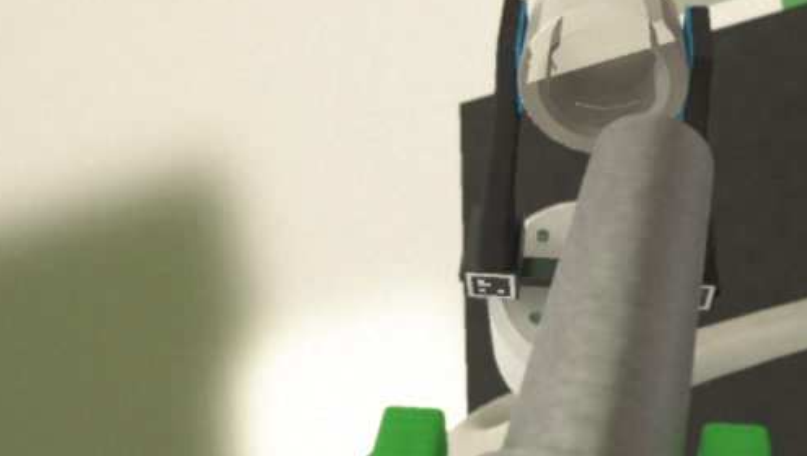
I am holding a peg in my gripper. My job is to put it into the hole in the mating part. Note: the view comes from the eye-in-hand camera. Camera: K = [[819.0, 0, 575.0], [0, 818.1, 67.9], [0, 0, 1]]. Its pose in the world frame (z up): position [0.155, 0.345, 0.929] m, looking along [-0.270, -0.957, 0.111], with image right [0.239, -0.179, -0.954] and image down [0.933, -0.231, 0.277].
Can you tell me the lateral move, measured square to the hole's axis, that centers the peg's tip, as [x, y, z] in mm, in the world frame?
[-5.2, 4.0, 8.9]
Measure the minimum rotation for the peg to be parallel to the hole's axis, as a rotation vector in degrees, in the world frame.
[-7, 7, 0]
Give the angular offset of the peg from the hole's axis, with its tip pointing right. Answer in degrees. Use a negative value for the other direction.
10
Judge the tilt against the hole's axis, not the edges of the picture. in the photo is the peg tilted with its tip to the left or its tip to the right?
right
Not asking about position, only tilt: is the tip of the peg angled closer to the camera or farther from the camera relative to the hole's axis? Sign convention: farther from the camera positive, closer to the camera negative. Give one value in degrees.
-3
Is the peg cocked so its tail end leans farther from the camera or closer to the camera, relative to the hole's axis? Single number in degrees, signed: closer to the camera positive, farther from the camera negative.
-3
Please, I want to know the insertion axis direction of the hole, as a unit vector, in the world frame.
[-0.68, -0.73, -0.08]
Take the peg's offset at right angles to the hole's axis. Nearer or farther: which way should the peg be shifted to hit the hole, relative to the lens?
Nearer
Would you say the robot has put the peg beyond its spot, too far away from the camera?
Yes
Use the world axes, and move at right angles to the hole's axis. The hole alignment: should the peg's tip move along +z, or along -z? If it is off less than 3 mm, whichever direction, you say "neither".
+z
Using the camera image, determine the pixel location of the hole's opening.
[603, 84]
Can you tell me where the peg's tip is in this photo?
[653, 156]
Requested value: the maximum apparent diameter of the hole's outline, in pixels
117 px
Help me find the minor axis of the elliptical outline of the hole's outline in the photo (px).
100 px
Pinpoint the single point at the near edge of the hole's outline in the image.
[601, 32]
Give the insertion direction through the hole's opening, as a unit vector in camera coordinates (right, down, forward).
[0.04, -0.49, 0.87]
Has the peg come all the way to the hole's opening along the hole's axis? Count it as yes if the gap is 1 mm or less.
no
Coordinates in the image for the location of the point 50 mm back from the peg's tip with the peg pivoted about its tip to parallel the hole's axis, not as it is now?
[667, 354]
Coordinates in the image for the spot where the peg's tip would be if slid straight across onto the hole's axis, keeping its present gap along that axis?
[601, 140]
